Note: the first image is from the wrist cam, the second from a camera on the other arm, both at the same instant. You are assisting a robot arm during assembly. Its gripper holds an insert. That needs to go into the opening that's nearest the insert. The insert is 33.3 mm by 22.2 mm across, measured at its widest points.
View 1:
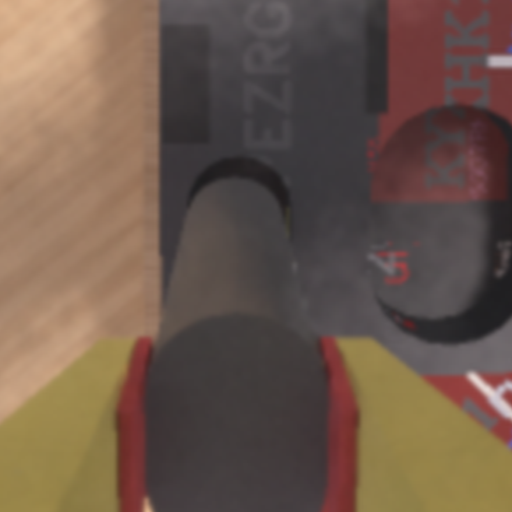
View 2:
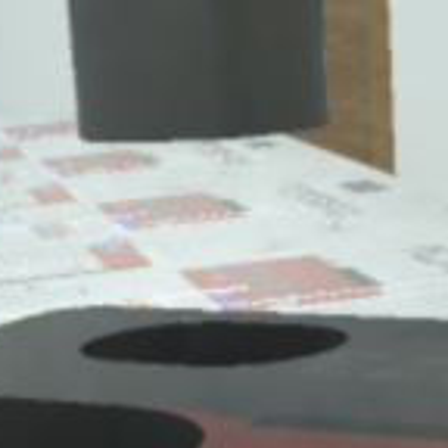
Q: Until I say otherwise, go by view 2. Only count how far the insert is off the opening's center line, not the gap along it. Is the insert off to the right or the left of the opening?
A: It's off to the right.
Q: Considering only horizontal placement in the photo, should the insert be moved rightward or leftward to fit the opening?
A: It should be moved leftward.
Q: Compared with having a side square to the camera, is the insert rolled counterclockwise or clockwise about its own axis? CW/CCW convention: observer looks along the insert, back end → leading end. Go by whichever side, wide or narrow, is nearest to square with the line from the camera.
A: Clockwise
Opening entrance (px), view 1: [239, 229]
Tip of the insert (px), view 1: [234, 249]
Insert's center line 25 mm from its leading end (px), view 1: [234, 272]
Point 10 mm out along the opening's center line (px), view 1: [239, 236]
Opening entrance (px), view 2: [212, 342]
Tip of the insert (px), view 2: [202, 130]
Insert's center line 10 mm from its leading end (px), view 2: [196, 47]
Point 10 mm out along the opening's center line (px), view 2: [206, 265]
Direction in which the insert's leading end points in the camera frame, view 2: [0.09, 0.92, 0.37]
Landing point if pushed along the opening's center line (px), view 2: [217, 340]
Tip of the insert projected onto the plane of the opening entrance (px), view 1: [234, 229]
